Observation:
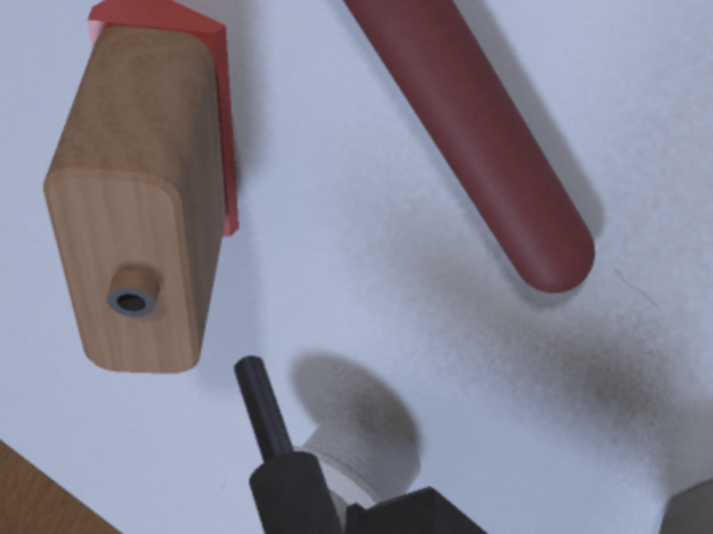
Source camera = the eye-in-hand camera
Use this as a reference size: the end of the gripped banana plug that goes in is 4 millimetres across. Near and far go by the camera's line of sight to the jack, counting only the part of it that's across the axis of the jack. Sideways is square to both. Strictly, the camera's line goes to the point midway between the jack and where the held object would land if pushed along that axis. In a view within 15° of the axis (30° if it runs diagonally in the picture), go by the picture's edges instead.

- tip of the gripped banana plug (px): (247, 362)
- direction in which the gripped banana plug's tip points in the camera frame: [-0.43, -0.72, 0.55]
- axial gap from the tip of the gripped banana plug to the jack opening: 35 mm
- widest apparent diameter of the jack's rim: 30 px
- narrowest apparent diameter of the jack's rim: 17 px
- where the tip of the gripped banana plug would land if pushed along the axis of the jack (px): (274, 184)
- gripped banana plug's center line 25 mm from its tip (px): (300, 520)
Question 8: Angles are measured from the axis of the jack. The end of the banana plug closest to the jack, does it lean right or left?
It leans left.
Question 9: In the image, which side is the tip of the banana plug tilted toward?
Left
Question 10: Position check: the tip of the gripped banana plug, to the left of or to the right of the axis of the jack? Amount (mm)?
right, 18 mm
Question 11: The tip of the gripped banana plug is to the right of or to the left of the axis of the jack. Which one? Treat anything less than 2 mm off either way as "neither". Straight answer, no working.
right
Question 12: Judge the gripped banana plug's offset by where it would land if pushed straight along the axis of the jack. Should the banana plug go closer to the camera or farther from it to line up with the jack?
Farther
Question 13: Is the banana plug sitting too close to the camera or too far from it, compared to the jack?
Too close
